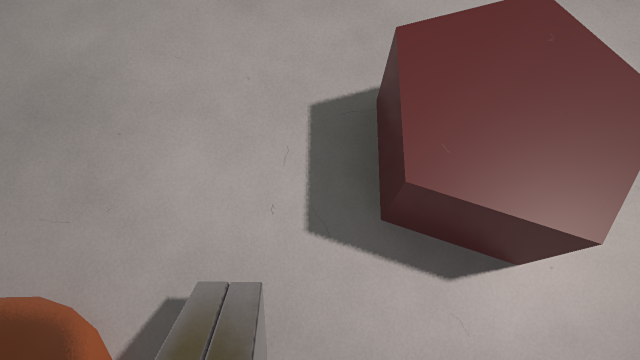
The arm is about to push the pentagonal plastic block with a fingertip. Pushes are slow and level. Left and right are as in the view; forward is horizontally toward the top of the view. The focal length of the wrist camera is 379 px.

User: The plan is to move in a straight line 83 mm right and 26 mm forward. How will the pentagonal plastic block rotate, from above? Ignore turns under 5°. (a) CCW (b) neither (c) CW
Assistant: a
